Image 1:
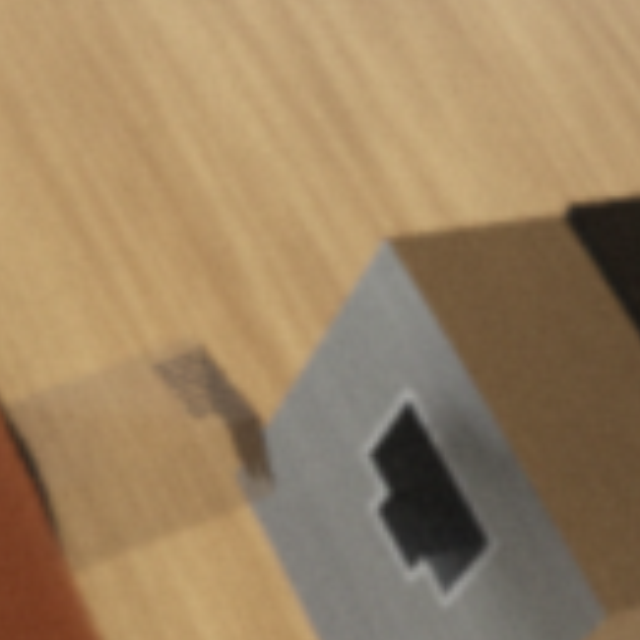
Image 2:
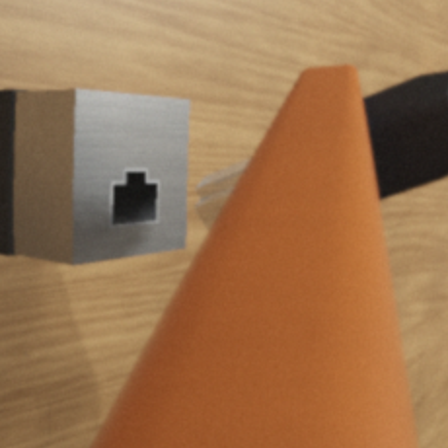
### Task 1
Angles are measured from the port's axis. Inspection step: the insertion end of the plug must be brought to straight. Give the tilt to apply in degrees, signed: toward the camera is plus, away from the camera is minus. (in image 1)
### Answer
-19°

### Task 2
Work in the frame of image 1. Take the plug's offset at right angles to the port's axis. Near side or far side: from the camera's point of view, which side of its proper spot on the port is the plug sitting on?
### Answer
Far side

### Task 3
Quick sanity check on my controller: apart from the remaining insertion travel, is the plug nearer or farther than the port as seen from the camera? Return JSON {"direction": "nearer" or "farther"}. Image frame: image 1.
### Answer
{"direction": "farther"}

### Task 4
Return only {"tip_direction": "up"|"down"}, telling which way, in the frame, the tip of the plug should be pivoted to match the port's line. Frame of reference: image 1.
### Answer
{"tip_direction": "down"}

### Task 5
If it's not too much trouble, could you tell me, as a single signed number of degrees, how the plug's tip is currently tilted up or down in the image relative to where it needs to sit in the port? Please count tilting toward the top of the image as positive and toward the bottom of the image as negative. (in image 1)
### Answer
+9°

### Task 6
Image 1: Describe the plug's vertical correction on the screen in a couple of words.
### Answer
Move it down

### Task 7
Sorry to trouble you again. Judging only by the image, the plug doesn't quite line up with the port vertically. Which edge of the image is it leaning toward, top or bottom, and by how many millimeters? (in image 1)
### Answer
Top, 8.5 mm

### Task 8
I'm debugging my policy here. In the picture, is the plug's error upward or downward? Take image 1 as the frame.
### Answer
Upward
